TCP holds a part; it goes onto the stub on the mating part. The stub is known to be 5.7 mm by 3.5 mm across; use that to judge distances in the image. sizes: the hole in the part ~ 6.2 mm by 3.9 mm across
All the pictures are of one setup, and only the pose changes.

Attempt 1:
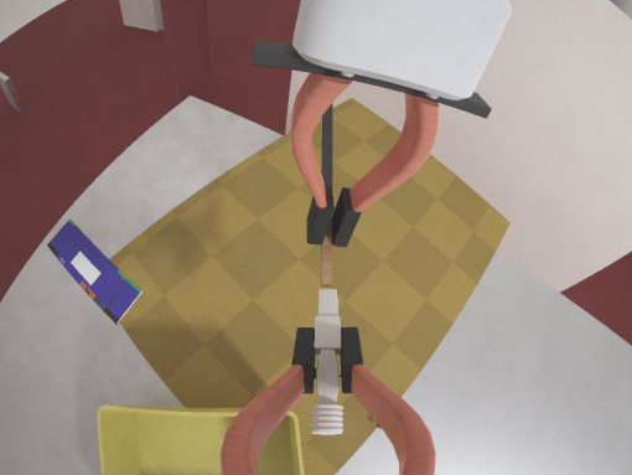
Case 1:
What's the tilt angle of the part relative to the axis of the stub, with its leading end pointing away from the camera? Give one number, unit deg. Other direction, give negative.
18.9
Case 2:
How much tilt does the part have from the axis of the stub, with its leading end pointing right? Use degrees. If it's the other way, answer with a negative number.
0.0
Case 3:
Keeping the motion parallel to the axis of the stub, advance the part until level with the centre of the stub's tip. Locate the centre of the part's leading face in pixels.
(327, 285)
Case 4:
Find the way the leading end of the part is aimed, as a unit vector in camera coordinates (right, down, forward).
[0.01, -0.76, 0.65]

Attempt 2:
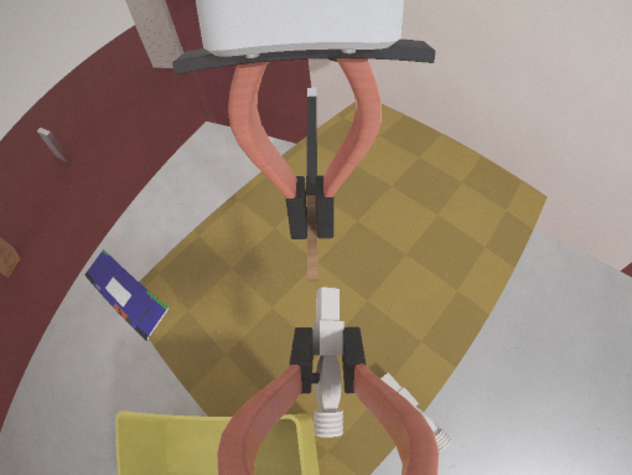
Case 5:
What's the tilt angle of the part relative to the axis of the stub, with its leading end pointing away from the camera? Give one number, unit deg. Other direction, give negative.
-2.7
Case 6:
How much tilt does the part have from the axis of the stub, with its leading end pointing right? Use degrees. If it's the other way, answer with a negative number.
1.3
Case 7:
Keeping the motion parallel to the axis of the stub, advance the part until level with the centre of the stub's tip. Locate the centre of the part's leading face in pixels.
(327, 280)
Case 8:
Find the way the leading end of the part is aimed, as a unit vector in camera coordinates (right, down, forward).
[0.00, -0.93, 0.36]

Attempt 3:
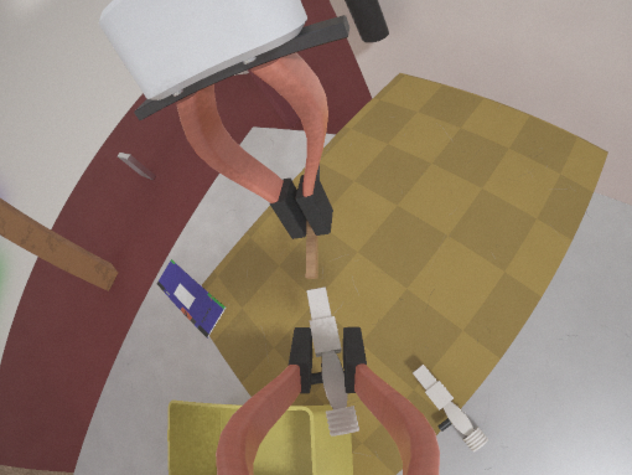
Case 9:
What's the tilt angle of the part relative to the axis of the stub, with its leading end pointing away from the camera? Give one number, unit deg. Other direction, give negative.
10.6
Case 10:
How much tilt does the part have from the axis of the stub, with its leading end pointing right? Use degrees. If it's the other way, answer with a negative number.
-10.2
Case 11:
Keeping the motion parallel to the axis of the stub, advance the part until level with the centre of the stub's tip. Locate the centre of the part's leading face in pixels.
(316, 278)
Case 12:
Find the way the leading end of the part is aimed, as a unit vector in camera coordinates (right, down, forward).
[-0.19, -0.84, 0.51]

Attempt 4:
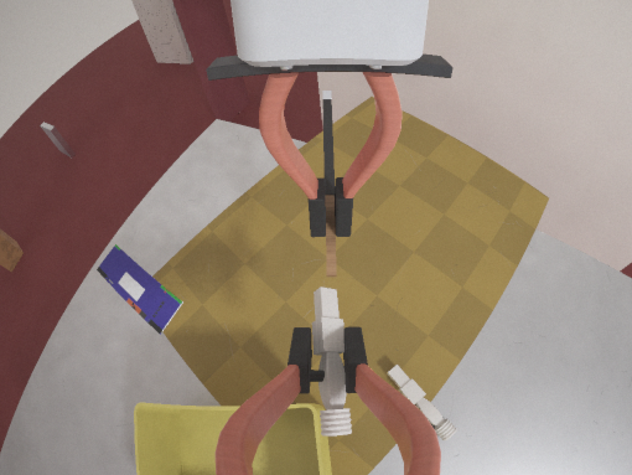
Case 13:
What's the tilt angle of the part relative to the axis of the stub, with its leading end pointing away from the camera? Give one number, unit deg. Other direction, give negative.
8.4
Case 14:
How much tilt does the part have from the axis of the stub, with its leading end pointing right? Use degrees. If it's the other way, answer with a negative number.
-3.3
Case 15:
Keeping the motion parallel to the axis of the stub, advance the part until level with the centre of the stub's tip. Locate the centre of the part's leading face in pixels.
(324, 273)
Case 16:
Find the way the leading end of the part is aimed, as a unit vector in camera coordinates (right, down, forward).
[-0.07, -0.85, 0.52]
